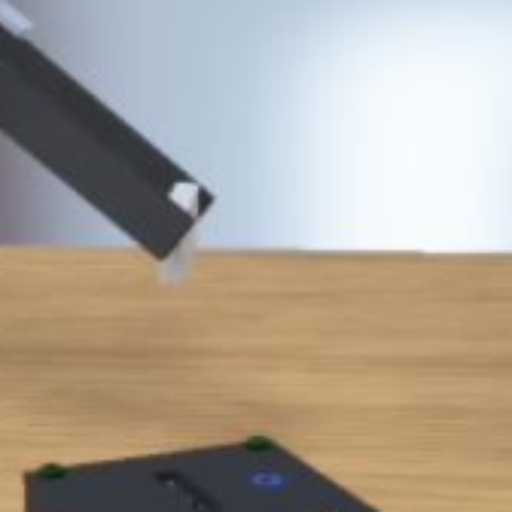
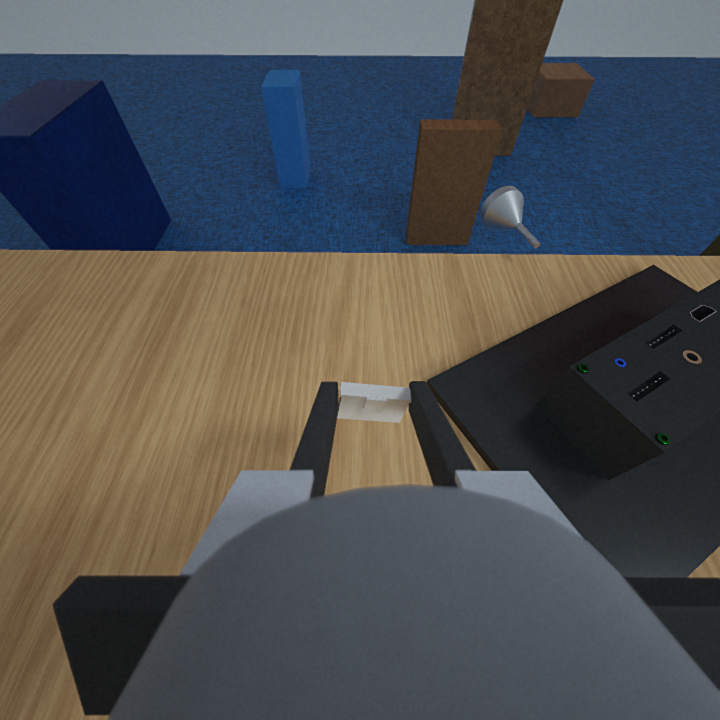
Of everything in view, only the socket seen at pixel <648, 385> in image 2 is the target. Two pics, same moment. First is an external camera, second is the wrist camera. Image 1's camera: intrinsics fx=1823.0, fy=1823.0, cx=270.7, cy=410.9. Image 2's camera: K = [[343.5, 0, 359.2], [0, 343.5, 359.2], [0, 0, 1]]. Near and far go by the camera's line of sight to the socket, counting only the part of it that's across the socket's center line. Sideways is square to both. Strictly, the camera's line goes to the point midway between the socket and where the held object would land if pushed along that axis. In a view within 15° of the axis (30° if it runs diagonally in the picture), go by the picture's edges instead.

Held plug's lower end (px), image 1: [178, 265]
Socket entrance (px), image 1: [188, 491]
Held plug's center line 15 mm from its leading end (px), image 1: [179, 221]
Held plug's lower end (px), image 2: [368, 415]
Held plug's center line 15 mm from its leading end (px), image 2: [373, 399]
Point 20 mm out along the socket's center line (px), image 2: [673, 367]
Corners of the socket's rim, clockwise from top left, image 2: [626, 392], [660, 370], [670, 378], [636, 401]
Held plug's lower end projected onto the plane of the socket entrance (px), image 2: [367, 429]
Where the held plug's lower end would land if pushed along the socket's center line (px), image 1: [179, 320]

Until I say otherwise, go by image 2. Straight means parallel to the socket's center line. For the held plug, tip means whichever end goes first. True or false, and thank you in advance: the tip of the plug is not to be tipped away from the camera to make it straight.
False

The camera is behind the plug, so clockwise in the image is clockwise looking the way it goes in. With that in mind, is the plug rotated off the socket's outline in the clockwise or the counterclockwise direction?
It's rotated off in the clockwise direction.

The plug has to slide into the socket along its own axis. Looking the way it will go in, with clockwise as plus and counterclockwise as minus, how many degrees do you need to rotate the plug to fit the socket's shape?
-29.6°

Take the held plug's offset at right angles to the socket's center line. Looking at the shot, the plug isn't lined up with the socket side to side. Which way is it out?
Left

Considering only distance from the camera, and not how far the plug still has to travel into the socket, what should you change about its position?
Move it farther from the camera
